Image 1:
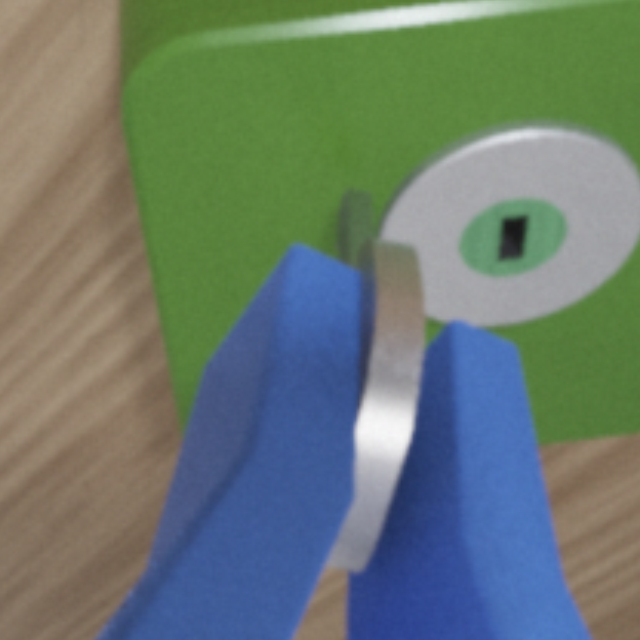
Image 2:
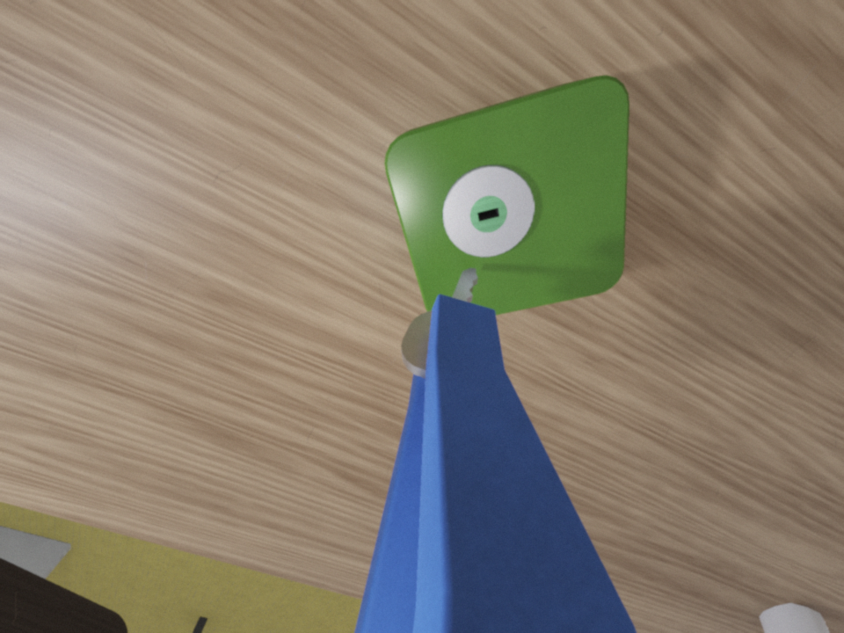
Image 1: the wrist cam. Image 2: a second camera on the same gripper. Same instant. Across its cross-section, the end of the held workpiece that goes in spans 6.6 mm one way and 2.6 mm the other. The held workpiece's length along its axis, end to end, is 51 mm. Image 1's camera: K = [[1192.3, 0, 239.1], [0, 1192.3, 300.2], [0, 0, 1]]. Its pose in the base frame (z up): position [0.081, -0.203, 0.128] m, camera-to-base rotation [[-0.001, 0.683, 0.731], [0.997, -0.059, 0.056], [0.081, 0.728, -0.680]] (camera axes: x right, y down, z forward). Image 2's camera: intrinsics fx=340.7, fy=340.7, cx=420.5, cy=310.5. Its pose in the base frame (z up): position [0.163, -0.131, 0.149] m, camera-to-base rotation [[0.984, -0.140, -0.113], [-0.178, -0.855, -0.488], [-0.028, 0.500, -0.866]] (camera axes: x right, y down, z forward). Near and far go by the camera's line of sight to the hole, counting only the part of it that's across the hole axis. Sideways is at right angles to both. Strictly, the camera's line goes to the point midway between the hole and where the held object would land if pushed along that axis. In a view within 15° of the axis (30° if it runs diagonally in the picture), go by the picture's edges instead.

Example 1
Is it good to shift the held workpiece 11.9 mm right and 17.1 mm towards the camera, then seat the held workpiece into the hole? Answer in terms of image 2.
No. Tilt the held workpiece's tail end 20 deg right and 4 deg towards the camera, pivoting on its tip. Twist it 15 deg counterclockwise, as seen from its tail end. Then make that move, and push it straight in.
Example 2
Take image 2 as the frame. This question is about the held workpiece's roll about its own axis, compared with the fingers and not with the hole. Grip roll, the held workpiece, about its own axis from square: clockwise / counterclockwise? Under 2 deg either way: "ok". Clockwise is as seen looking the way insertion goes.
Counterclockwise
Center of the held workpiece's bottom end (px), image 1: (352, 206)
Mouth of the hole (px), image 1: (512, 238)
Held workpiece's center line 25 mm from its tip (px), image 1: (357, 319)
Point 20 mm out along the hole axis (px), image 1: (558, 371)
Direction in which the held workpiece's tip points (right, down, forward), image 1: [0.06, -0.48, 0.87]
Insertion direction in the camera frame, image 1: [-0.08, -0.73, 0.68]
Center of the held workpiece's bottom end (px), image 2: (473, 271)
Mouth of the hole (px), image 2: (488, 214)
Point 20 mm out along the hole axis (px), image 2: (498, 232)
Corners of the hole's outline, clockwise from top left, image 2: (477, 212), (498, 207), (499, 216), (479, 221)
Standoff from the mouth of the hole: 1.1 mm
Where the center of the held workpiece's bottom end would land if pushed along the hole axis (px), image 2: (472, 269)
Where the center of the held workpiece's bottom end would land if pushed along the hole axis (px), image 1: (350, 199)
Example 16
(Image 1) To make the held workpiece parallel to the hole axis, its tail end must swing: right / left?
Right
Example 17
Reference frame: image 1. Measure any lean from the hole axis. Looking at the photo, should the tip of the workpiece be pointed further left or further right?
It should be pointed further left.
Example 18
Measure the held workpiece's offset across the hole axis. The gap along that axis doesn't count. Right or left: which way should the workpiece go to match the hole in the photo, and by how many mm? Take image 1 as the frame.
Right, 16.2 mm
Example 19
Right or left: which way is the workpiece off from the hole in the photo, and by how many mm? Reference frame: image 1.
Left, 16.2 mm
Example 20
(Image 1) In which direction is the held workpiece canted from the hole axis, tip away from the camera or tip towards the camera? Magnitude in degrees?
20 deg away
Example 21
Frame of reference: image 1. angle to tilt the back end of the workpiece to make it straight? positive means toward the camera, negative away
-20°
